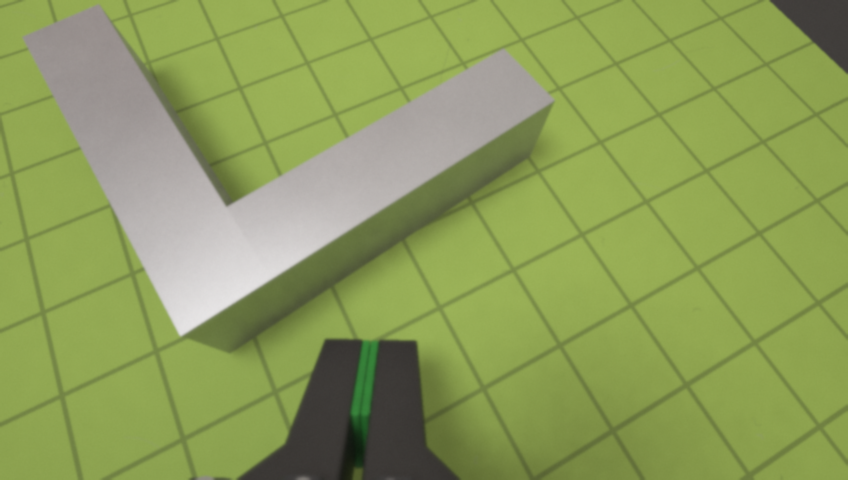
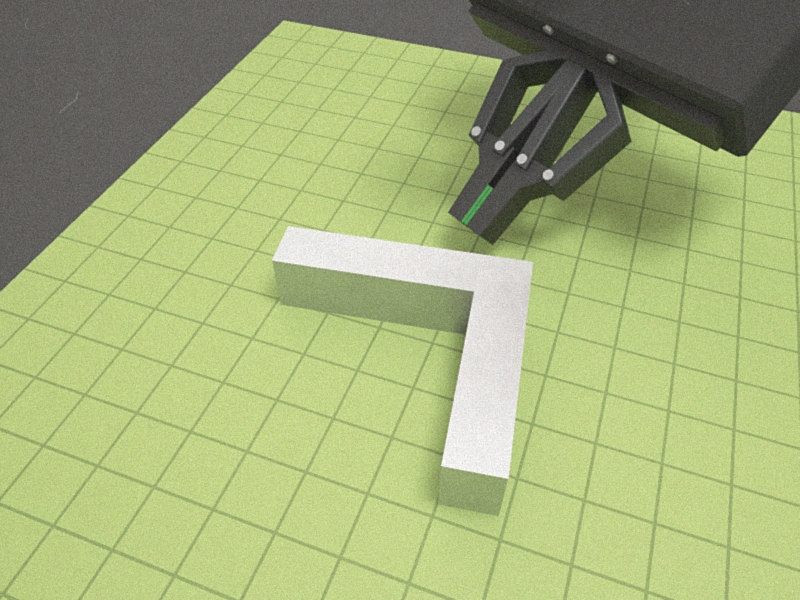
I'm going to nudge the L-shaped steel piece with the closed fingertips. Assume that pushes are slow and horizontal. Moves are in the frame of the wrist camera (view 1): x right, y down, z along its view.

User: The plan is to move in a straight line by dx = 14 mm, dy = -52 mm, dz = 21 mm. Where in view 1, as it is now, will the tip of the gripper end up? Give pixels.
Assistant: (431, 162)

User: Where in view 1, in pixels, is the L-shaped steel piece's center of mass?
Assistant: (272, 175)

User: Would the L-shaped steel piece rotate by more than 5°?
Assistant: Yes.
